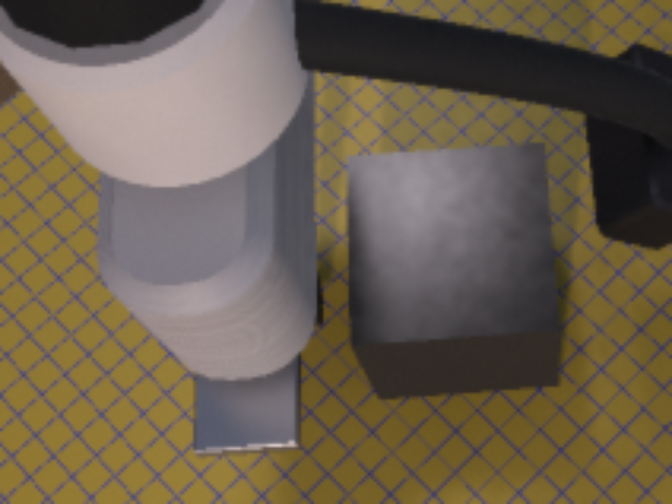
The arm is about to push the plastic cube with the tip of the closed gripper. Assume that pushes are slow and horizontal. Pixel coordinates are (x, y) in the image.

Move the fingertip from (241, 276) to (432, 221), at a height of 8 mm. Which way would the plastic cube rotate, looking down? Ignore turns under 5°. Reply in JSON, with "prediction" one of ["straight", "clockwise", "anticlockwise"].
{"prediction": "clockwise"}
